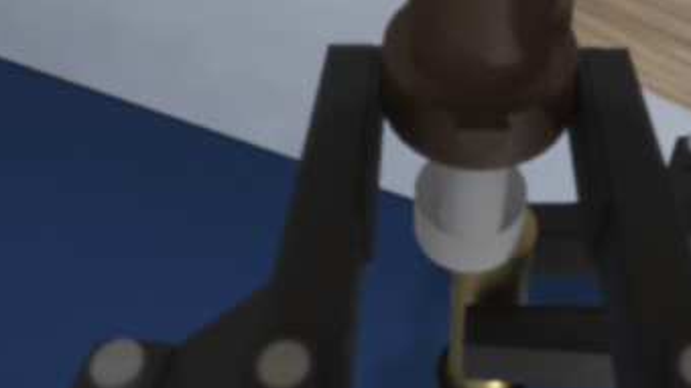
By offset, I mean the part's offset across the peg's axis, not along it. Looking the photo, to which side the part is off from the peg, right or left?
Left

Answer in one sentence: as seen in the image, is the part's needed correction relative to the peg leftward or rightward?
Its needed correction is rightward.

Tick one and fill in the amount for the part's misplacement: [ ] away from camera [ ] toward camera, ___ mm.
Toward camera, 1 mm

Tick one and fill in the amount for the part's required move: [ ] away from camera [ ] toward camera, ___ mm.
Away from camera, 1 mm

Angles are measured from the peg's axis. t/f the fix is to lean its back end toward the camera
false
